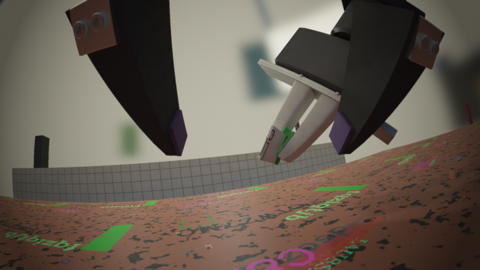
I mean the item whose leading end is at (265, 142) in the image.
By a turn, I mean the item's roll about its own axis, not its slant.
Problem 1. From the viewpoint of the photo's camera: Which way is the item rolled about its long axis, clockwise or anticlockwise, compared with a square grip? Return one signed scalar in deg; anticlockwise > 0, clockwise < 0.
15

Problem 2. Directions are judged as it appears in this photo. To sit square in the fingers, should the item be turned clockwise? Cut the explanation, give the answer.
Yes

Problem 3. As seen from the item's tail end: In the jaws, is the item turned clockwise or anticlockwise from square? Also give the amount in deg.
Clockwise, 15°
